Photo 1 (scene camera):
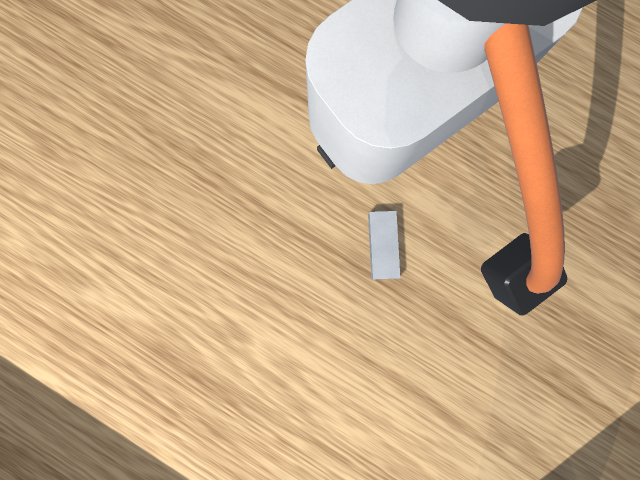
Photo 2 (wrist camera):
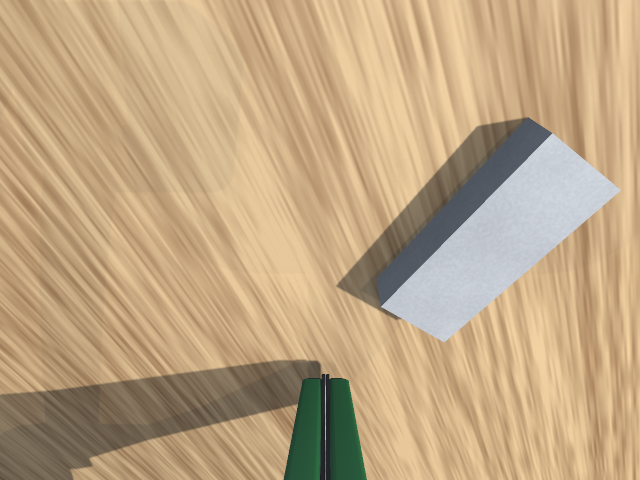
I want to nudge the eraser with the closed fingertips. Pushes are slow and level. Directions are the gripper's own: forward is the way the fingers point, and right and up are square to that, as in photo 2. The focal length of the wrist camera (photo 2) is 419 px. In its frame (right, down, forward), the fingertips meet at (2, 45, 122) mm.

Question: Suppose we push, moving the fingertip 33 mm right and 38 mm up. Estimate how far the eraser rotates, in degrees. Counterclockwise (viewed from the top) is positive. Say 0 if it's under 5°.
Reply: 14
